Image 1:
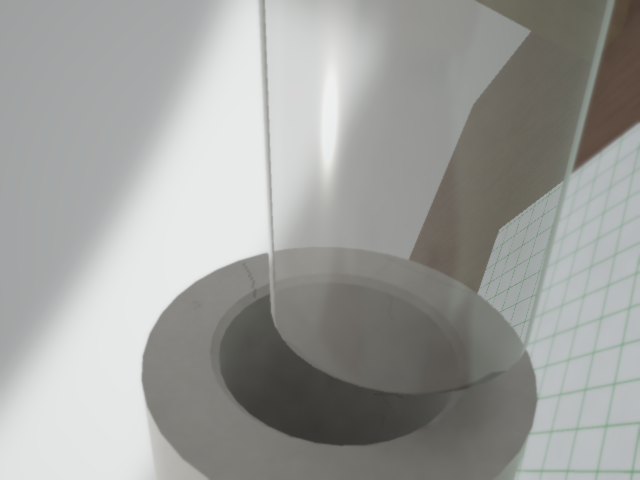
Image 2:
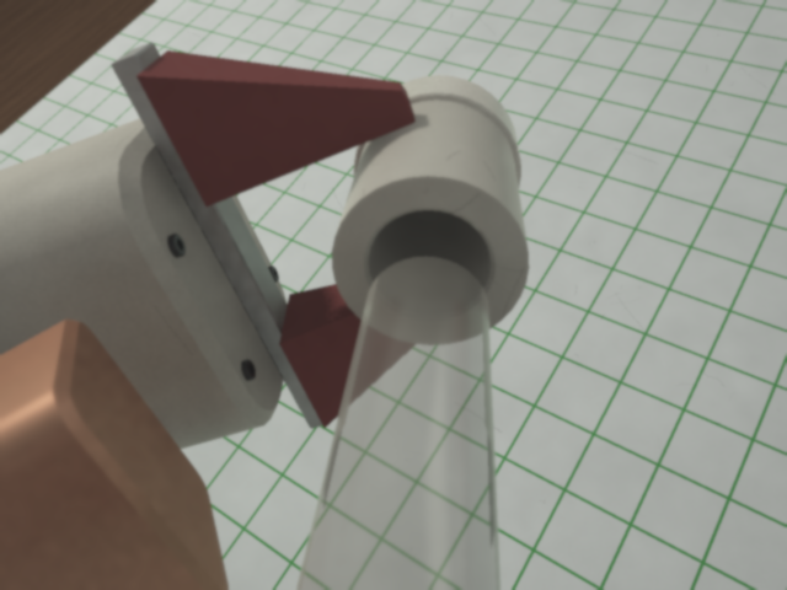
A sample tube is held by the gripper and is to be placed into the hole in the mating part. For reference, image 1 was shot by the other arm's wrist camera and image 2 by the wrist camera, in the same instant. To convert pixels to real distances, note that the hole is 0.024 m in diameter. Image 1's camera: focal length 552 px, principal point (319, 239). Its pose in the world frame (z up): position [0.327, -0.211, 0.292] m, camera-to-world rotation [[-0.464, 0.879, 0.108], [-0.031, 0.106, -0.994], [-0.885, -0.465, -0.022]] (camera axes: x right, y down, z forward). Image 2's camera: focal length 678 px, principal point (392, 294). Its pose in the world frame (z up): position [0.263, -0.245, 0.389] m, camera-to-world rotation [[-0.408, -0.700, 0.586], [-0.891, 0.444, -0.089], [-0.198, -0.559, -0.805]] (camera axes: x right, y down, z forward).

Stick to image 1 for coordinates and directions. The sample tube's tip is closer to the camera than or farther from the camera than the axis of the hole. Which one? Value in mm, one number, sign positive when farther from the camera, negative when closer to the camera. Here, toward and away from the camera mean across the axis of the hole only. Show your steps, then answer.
Image 1: tip at (397, 310), hole at (339, 343)
Image 2: tip at (427, 307), hole at (429, 267)
Let g be the gap along the axis, d the offset away from image 1's camera, and s the offset to the right in image 1
s ≈ 5.2 mm
In image 1 it looks 3.5 mm out along the axis: 0.76 g + 0.64 d - 0.04 s = 3.5
In image 2 it looks 0.3 mm across the axis (right is positive): 0.95 d + 0.3 s = 0.3
Solving: g = 6.0 mm, d = -1.3 mm
=> -1.3

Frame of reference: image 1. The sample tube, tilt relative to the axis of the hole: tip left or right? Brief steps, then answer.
Tip at (397, 310)
20 mm back along its center line: (418, 94)
If it were straight, that would be at (428, 94)
The difference has a component of 10.7 px left
At about 13.52 px/mm, that's 10.7 / 13.52 = 0.8 mm
Its rear end leans asin(0.8 / 20) = 2° that way, so its tip points right
=> right

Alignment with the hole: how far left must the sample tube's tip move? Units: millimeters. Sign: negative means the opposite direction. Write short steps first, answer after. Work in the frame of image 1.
Tip at (397, 310), hole at (339, 343)
Gap along the axis ≈ 5.9 mm
Pushed straight in, it lands at (390, 358)
Its miss has a component of 52.6 px right
Scale that way ≈ 10.1 px/mm
Offset = 52.6 / 10.1 = 5.2 mm
=> 5.2
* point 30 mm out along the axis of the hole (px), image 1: (365, 29)
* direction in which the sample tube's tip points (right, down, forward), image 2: [0.10, -0.52, 0.85]
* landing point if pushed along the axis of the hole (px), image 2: (428, 290)
